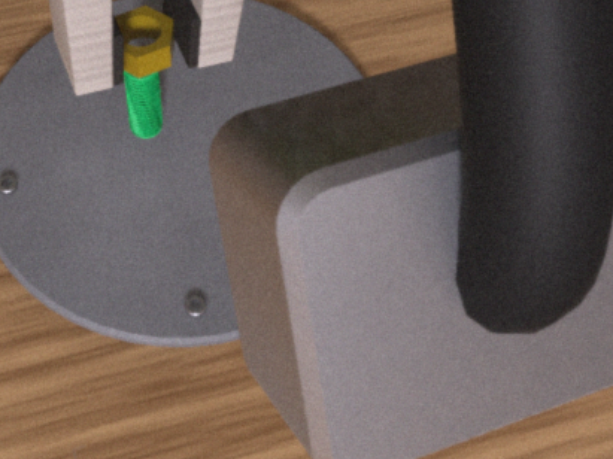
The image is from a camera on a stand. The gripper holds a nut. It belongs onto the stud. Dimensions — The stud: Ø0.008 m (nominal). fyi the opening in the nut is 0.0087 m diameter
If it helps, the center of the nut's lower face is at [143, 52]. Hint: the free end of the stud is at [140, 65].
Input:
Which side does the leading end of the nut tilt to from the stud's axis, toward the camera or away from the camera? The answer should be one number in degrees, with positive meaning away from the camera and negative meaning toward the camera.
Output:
-4
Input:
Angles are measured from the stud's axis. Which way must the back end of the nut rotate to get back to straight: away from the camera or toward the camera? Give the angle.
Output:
Toward the camera, 4°
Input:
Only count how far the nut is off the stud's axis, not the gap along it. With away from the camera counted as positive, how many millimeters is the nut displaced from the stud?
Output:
-3.2 mm
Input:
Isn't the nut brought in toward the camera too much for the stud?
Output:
Yes
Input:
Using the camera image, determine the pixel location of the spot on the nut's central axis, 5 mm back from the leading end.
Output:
[141, 36]
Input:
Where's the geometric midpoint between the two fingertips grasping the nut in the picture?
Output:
[143, 48]
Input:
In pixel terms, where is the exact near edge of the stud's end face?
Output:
[142, 79]
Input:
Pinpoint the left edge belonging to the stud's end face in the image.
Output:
[123, 67]
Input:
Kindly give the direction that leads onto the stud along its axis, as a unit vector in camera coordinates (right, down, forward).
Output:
[0.01, 0.58, 0.82]
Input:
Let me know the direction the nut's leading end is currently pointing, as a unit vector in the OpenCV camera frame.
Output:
[0.02, 0.63, 0.78]
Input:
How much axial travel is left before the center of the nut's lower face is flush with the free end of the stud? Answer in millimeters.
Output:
8.6 mm
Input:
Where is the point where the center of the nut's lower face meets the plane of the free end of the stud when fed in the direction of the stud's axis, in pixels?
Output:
[145, 76]
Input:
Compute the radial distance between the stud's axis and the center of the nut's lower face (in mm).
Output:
3.3 mm
